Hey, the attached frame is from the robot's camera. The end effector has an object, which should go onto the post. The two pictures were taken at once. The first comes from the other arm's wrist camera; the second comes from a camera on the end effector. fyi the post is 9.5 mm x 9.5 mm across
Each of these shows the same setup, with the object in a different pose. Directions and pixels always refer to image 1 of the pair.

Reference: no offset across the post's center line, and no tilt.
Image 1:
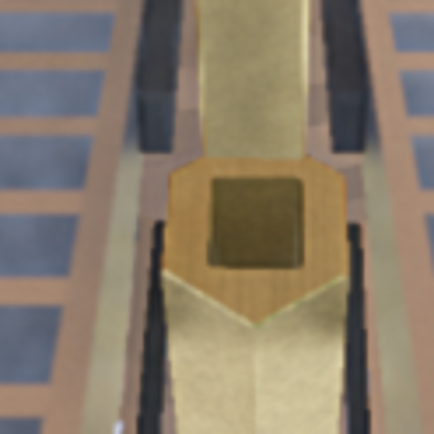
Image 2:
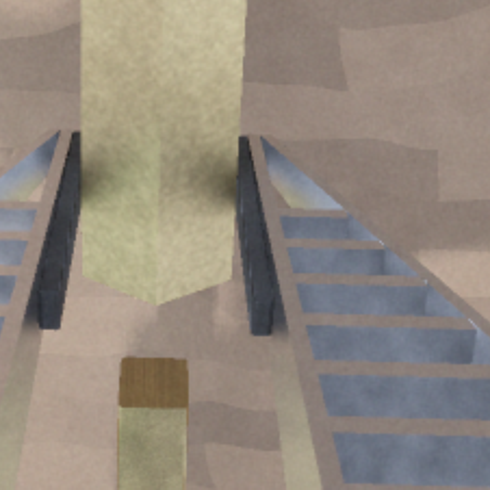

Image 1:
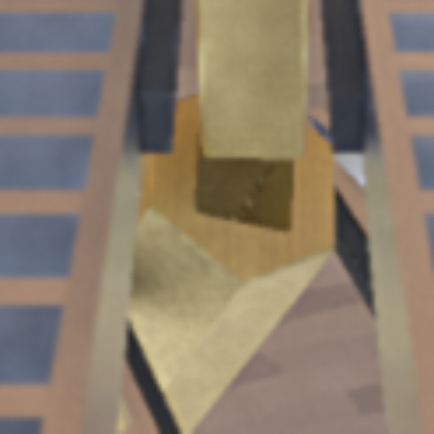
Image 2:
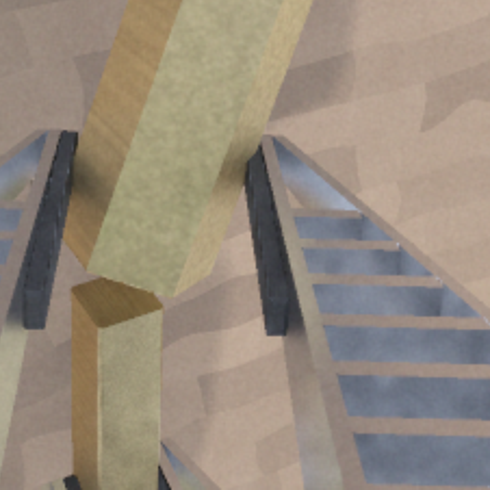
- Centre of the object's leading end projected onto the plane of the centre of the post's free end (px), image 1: [244, 129]
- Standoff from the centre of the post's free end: 8.0 mm
